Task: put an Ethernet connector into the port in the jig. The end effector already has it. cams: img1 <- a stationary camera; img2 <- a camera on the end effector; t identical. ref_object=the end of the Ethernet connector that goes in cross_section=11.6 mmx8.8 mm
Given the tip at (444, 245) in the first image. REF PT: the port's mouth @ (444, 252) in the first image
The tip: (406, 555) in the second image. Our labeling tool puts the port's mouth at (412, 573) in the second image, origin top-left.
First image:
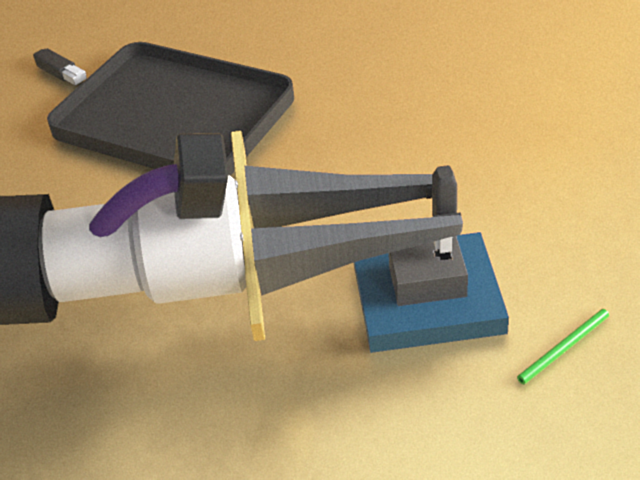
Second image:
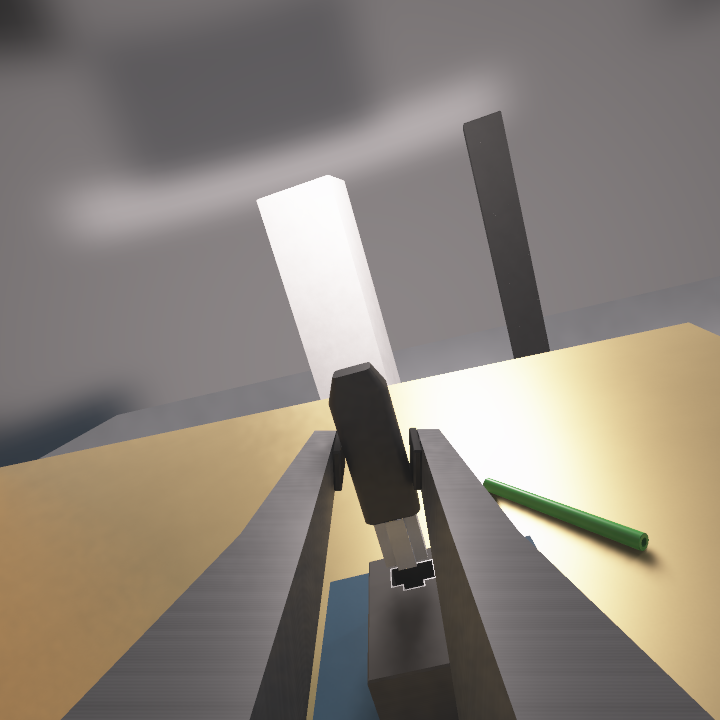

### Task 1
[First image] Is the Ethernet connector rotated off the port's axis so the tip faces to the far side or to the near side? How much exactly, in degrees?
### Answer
0°
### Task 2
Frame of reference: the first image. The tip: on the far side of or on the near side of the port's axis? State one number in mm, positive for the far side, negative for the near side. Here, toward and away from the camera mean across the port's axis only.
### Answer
0.2
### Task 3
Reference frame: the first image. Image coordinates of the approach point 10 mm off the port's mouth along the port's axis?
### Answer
(444, 240)
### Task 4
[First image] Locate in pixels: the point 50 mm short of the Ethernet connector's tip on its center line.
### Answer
(444, 179)
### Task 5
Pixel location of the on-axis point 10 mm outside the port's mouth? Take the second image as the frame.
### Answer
(403, 542)
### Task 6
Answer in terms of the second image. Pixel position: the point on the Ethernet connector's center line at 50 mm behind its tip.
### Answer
(357, 389)
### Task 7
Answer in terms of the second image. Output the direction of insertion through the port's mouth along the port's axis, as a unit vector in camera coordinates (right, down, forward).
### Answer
[0.28, 0.94, 0.21]
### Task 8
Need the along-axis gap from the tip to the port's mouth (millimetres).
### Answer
5.8 mm
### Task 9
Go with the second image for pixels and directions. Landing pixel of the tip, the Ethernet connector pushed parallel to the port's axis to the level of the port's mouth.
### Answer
(412, 573)
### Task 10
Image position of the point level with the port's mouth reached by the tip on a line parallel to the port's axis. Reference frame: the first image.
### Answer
(444, 252)
